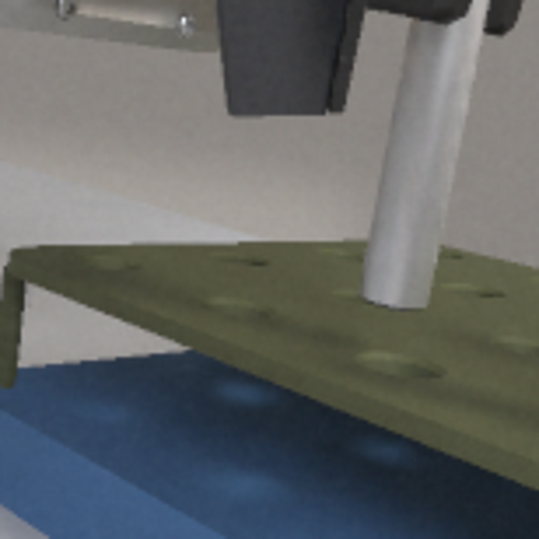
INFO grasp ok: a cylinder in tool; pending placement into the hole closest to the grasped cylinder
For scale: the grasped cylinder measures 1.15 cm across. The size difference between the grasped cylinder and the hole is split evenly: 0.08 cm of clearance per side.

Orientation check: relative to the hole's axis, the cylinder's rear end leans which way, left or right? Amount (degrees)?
right, 2°
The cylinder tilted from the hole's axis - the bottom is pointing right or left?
left
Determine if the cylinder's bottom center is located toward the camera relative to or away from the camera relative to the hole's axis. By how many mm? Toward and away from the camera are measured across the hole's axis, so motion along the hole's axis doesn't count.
Can't tell exactly from this view: somewhere between 2.0 mm toward and 8.0 mm away. I'd look again from closer, or from another side.
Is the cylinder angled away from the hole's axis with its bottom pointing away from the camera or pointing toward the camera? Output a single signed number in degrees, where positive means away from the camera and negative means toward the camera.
+1
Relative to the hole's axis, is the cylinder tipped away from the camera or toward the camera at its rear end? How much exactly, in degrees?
toward, 1°
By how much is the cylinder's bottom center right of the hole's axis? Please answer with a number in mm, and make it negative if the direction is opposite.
-3.0
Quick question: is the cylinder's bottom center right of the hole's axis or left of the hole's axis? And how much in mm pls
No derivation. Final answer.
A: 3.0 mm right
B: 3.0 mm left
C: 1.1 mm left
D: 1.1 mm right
B
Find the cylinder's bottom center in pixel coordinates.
(391, 302)
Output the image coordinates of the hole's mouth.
(400, 364)
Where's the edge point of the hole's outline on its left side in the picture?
(360, 357)
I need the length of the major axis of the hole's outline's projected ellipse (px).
82 px
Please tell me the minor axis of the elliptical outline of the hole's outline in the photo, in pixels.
19 px
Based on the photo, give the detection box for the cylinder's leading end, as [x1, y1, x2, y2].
[361, 294, 422, 311]
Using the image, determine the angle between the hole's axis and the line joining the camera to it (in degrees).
76°
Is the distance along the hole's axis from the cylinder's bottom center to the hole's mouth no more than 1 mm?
no
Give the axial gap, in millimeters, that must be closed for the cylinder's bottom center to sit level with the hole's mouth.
8.9 mm
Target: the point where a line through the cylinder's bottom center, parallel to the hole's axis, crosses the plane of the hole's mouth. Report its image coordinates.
(383, 354)
